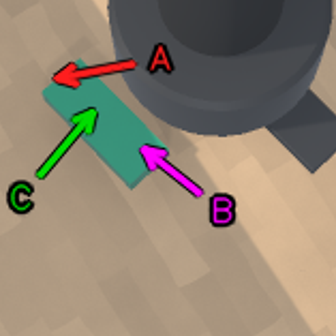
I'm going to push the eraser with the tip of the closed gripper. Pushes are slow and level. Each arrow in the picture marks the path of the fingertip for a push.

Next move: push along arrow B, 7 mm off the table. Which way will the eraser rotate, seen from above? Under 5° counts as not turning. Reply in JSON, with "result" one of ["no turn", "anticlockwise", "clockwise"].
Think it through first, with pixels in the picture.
The push goes from [198, 192] to [144, 149].
In the picture, it goes mostly left.
The center of mass is at [105, 124].
The push's line passes through the center of mass.
Pushing left, through the center of mass, slides it with almost no turn.
Answer: {"result": "no turn"}
